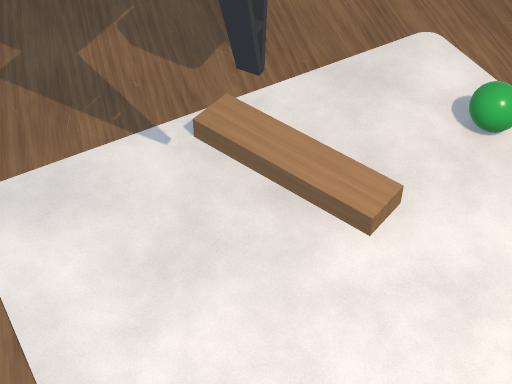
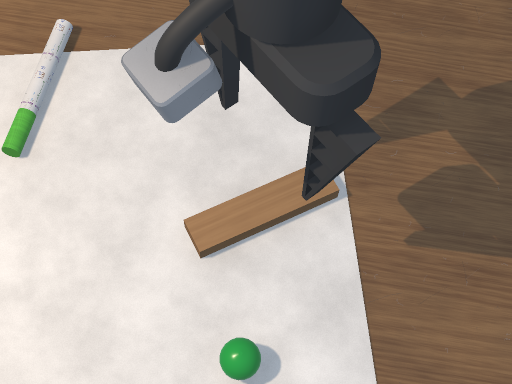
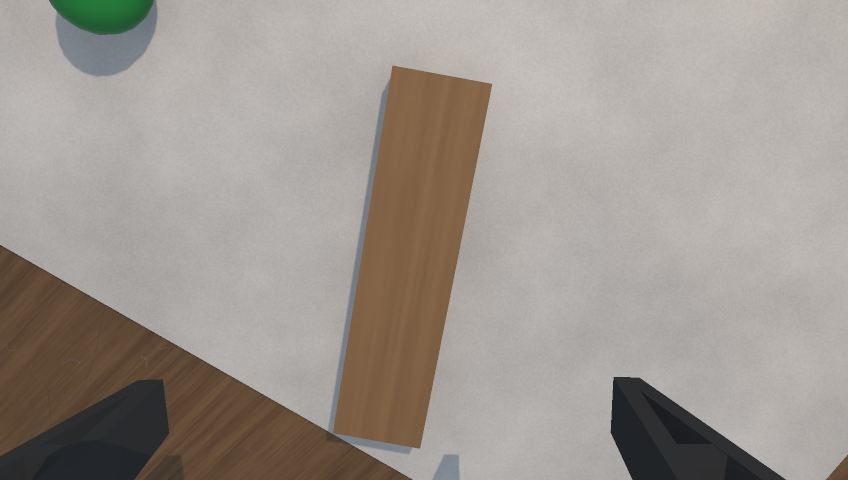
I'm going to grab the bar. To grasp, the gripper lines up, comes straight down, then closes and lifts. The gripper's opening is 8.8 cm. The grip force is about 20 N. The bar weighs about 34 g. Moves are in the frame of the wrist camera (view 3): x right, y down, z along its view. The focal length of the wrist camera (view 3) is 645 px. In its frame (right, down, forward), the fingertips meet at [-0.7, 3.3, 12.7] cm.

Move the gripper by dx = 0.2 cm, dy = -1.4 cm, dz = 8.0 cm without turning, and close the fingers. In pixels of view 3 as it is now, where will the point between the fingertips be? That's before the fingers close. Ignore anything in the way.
[407, 297]

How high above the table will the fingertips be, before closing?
2.1 cm

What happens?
The fingers miss it, and close on air.

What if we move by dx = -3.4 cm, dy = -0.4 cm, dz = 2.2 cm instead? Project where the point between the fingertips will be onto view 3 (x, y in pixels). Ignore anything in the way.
[247, 362]

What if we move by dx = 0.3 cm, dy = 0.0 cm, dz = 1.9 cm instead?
[406, 384]

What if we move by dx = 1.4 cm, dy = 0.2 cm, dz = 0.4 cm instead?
[456, 411]

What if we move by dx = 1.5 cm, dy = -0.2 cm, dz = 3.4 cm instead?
[455, 364]

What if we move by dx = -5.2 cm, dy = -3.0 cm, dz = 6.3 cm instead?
[221, 247]
